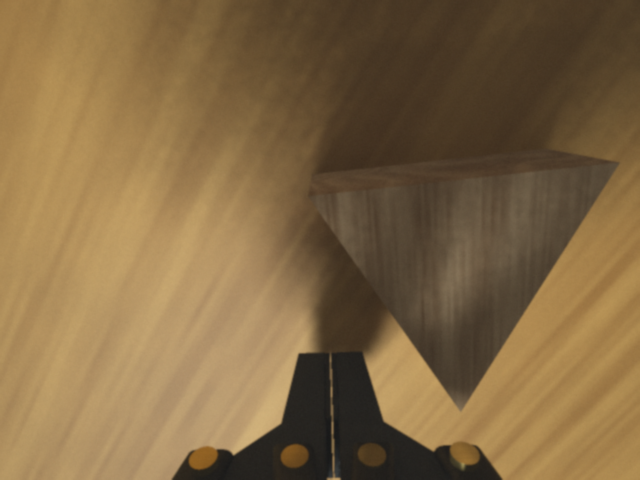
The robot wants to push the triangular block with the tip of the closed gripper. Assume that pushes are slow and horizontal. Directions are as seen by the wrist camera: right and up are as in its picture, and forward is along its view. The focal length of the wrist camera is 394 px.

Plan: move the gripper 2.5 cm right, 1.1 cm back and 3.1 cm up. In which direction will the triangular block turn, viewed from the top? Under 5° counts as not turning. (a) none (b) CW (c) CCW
c
